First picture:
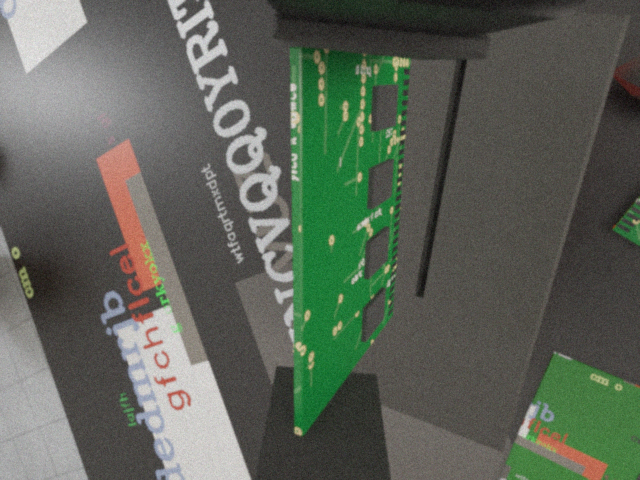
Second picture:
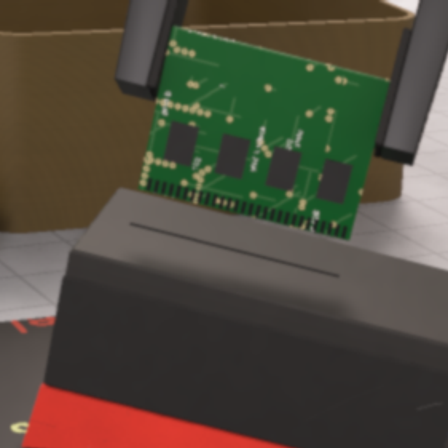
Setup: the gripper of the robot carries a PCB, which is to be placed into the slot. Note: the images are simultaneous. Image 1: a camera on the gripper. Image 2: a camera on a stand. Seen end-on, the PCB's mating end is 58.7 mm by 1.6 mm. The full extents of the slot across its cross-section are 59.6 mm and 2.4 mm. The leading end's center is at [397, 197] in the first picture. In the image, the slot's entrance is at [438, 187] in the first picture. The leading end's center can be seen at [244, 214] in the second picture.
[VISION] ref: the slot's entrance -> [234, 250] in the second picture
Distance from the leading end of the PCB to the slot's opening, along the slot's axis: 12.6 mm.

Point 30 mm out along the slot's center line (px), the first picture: [400, 218]
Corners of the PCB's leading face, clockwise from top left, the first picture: [403, 62], [410, 62], [393, 311], [387, 309]
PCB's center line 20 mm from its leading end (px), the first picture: [364, 221]
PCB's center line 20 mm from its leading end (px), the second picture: [260, 145]
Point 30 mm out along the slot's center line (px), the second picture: [256, 146]
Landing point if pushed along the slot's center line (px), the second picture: [234, 257]
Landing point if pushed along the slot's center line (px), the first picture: [413, 187]
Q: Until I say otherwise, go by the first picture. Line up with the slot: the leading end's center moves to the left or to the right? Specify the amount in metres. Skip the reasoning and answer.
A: 0.0062 m right
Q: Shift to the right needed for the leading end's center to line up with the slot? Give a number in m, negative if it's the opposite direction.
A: 0.0062
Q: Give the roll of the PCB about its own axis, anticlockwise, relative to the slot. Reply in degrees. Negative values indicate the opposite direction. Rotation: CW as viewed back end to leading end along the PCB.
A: 4
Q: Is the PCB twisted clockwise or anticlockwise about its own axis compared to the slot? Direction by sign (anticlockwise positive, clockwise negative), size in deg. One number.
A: 4
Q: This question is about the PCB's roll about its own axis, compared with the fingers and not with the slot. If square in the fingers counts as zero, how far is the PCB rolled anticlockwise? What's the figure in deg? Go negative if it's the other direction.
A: 4
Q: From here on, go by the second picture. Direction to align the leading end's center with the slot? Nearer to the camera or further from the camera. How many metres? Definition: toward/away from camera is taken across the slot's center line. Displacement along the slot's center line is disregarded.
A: 0.0062 m further
